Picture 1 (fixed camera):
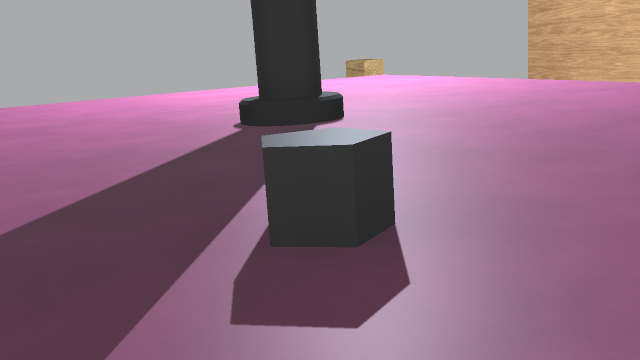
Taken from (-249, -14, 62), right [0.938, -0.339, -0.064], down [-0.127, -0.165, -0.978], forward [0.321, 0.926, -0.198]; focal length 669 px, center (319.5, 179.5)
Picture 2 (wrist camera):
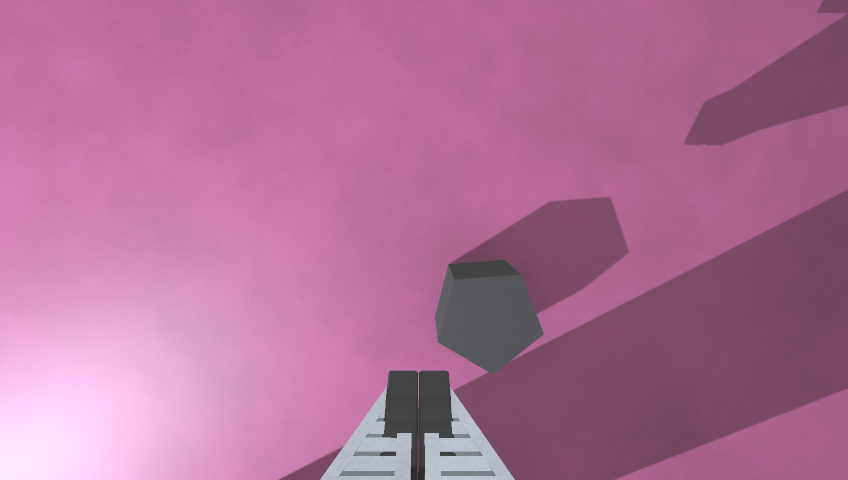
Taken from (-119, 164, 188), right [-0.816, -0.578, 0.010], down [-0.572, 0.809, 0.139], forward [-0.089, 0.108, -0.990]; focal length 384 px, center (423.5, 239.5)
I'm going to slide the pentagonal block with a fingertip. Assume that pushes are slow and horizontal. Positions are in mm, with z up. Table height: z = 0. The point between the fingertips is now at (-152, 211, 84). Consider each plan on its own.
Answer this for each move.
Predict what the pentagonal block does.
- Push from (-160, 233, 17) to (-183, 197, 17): It slides, and turns counterclockwise by about 30° (seen from above).
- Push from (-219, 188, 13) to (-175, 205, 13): It slides, and turns clockwise by about 40° (seen from above).
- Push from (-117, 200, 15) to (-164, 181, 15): It slides, and turns clockwise by about 35° (seen from above).
